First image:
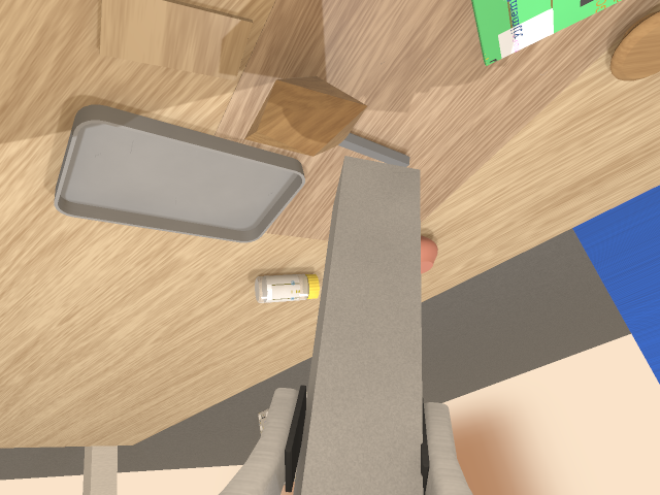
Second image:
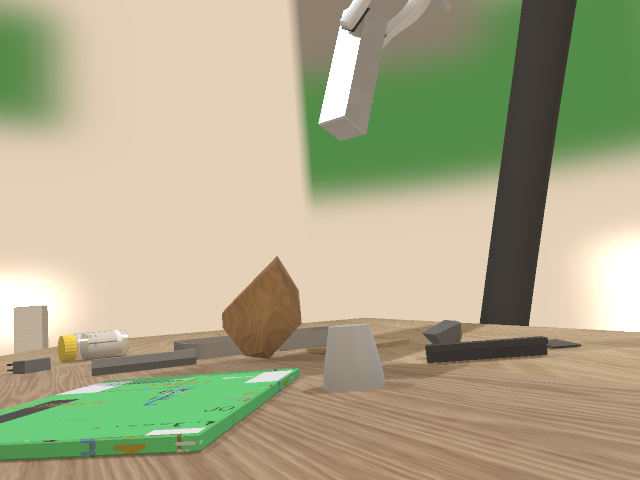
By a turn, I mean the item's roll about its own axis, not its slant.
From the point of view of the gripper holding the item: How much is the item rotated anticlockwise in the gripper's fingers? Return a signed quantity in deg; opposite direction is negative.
-10
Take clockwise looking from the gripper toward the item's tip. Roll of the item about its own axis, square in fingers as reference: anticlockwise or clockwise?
clockwise
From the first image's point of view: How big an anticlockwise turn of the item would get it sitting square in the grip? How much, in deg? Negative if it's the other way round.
+10
